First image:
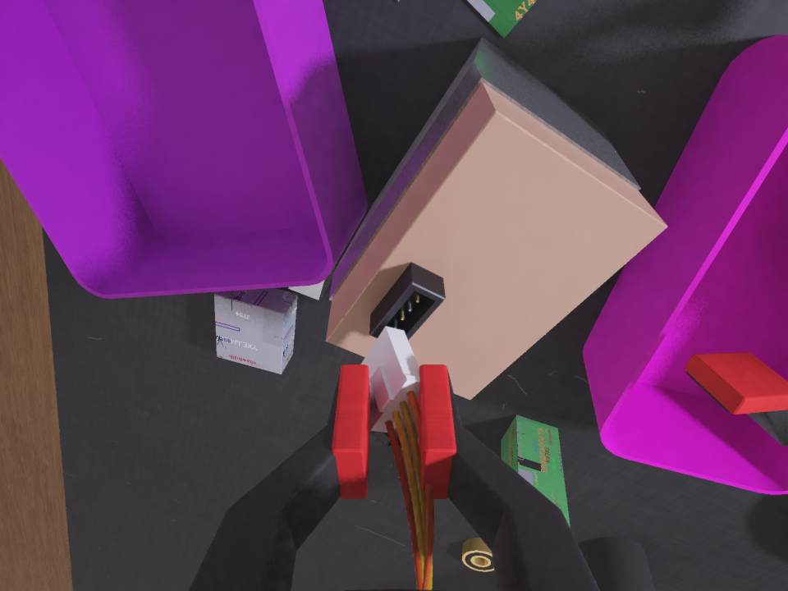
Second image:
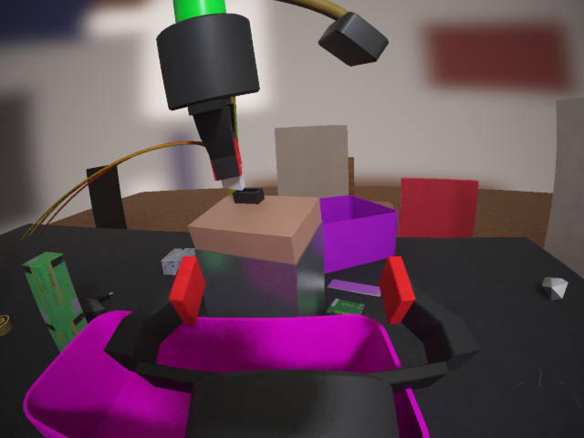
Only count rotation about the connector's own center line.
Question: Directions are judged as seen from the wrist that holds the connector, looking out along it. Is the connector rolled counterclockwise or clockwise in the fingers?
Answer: Clockwise
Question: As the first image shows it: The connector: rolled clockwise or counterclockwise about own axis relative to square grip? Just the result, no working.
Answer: Clockwise
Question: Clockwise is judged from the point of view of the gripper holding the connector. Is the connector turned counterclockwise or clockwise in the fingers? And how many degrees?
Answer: Clockwise, 30°
